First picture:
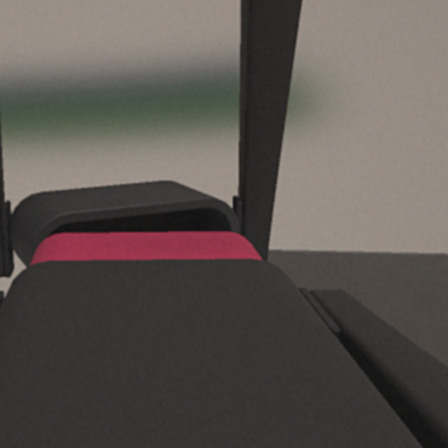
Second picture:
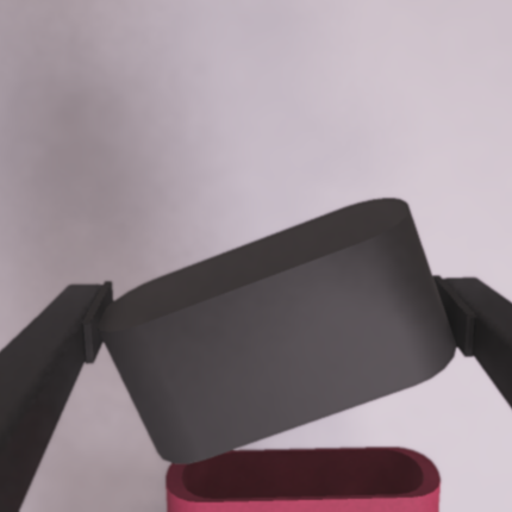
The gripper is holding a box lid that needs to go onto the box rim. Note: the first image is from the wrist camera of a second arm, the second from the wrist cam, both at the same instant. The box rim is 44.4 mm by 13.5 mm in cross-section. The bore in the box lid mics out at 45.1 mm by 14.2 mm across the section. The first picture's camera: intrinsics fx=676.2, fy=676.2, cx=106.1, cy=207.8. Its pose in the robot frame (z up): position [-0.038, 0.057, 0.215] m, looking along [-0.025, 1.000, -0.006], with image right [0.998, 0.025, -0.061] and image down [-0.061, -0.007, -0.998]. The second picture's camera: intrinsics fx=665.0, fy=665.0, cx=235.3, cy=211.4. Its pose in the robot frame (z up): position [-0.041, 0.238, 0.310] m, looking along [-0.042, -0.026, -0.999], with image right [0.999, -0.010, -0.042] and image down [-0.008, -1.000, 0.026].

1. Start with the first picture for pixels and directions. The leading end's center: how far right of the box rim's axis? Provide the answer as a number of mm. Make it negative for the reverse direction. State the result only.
0
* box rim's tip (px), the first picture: [144, 265]
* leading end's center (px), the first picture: [141, 246]
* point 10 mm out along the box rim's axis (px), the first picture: [142, 250]
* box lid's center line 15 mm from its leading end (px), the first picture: [117, 229]
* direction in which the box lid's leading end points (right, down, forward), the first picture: [0.34, 0.21, -0.92]
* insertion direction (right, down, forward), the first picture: [-0.01, 0.22, -0.97]
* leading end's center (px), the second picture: [302, 391]
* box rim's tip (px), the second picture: [302, 472]
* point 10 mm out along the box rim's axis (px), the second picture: [302, 417]
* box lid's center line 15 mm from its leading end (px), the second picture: [268, 309]
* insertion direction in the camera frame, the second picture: [0.02, 0.97, 0.24]
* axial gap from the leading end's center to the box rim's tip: 14 mm
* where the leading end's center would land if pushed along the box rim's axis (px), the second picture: [301, 471]
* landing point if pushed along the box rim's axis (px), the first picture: [144, 266]
